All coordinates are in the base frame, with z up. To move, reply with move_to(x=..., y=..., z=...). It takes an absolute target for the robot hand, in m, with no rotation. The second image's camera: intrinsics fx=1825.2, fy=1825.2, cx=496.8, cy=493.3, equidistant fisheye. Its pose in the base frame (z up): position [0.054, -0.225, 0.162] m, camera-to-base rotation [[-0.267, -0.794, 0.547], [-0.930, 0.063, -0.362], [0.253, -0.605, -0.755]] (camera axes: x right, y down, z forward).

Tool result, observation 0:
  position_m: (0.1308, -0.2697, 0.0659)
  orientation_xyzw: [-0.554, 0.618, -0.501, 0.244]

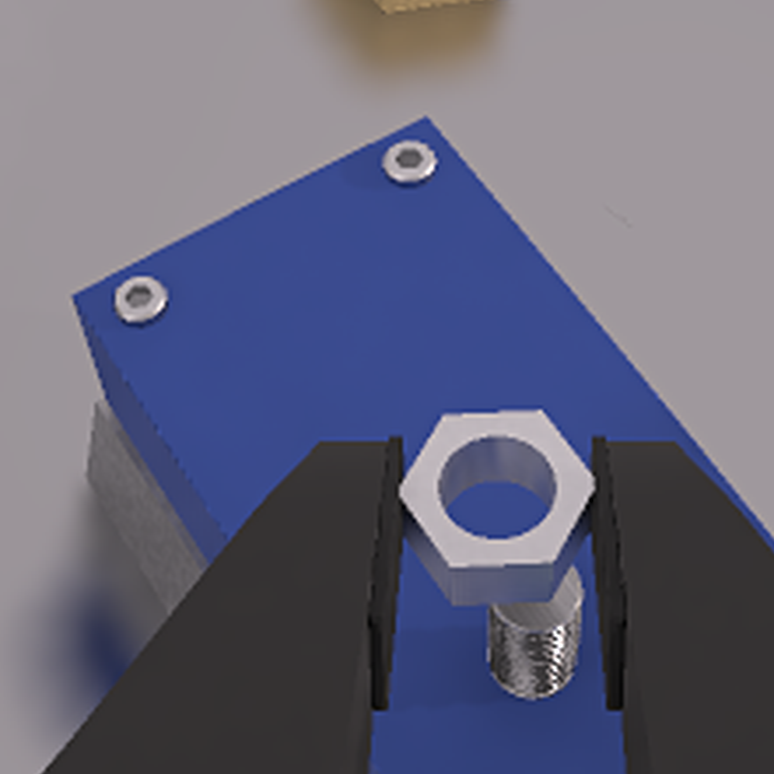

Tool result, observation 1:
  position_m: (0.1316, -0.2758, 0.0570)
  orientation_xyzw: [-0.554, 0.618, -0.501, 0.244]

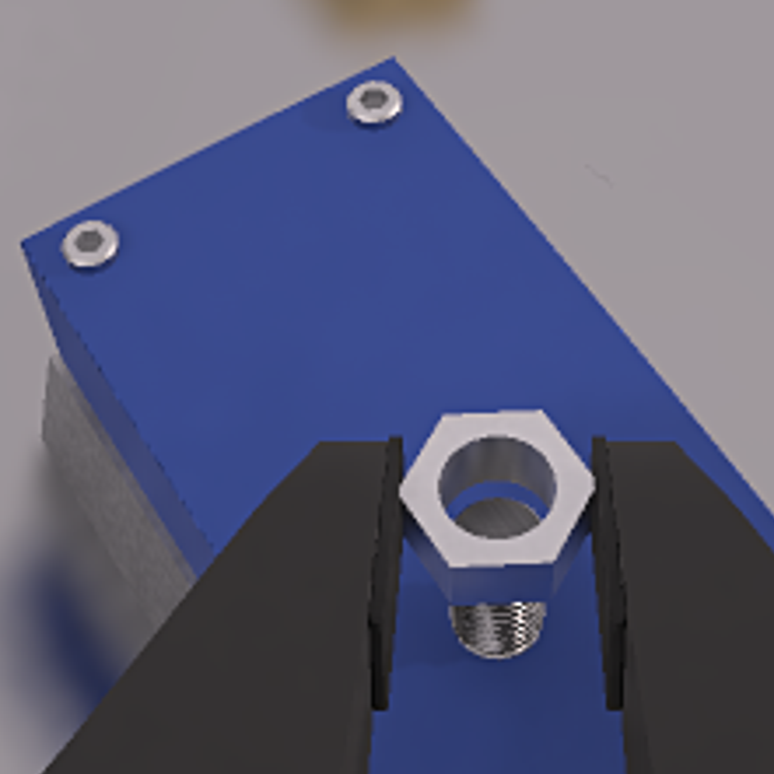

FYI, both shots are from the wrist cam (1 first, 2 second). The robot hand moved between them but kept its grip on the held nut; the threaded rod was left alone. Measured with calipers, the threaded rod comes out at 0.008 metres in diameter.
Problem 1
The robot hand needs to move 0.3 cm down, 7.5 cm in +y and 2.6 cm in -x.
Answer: move_to(x=0.1056, y=-0.2008, z=0.0540)

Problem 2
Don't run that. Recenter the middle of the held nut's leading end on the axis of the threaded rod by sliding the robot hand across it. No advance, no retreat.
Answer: move_to(x=0.1315, y=-0.2758, z=0.0570)

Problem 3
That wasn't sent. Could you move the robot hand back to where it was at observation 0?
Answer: move_to(x=0.1308, y=-0.2697, z=0.0659)
